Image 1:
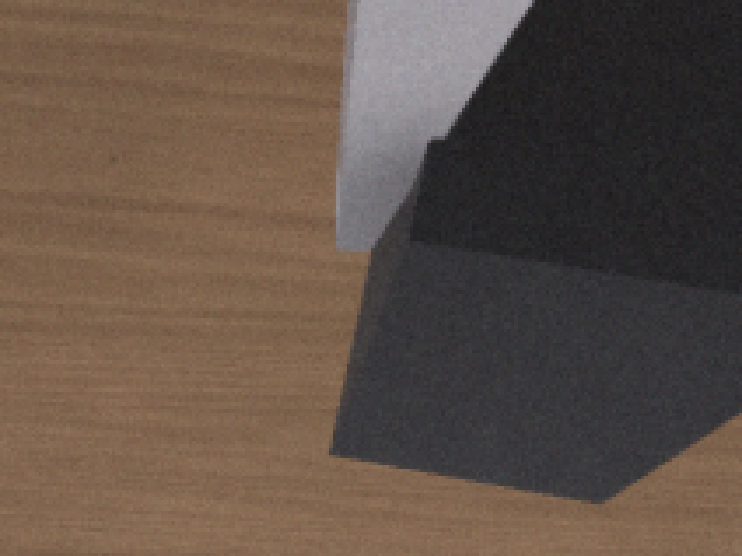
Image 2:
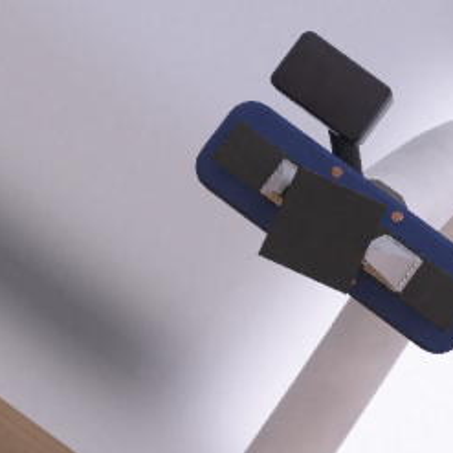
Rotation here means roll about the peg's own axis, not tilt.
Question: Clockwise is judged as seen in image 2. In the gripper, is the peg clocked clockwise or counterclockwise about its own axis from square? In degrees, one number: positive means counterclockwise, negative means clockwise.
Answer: 12
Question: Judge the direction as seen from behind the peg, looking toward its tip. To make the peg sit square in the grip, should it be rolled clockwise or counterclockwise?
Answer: Counterclockwise
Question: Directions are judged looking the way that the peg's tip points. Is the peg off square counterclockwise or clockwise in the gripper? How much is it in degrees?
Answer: 12° clockwise
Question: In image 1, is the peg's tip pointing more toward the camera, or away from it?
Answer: Away
